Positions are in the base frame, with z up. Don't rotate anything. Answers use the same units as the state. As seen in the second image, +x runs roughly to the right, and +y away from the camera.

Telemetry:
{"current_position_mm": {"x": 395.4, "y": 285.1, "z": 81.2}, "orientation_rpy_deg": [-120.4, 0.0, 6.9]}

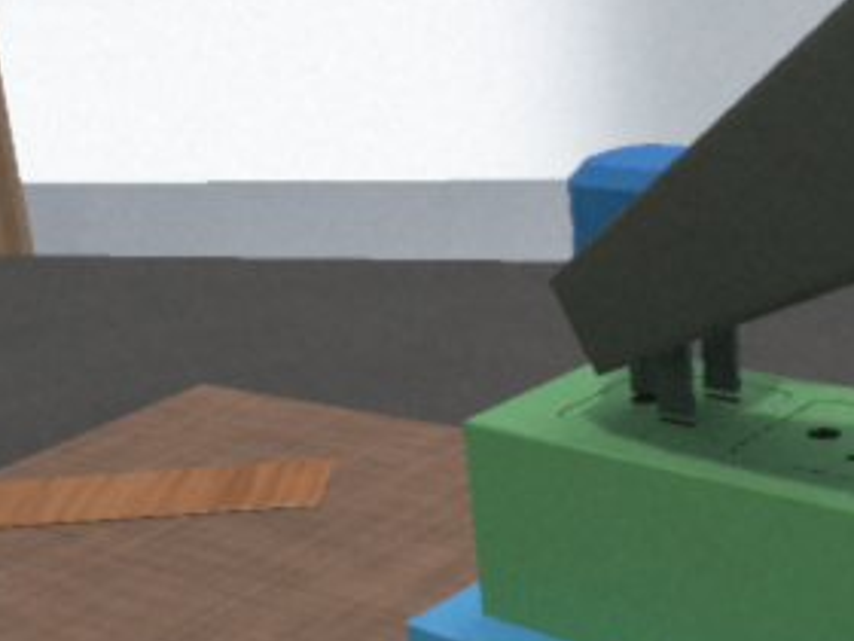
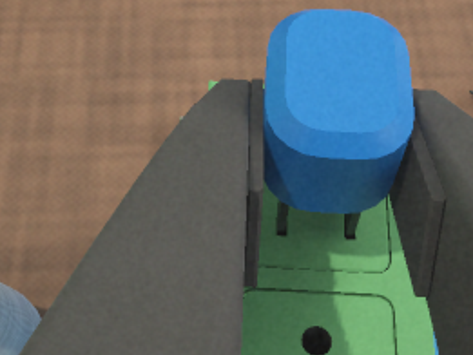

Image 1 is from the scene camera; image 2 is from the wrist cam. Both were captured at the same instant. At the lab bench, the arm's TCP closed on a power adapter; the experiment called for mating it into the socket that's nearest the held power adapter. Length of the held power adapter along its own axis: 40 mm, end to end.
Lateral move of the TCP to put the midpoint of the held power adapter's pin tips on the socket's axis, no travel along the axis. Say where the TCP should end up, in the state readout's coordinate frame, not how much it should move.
{"x": 395.6, "y": 285.2, "z": 81.2}

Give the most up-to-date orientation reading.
[-120.4, 0.0, 6.9]

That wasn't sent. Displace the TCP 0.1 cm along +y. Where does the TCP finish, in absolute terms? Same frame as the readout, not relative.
{"x": 395.4, "y": 286.1, "z": 81.2}
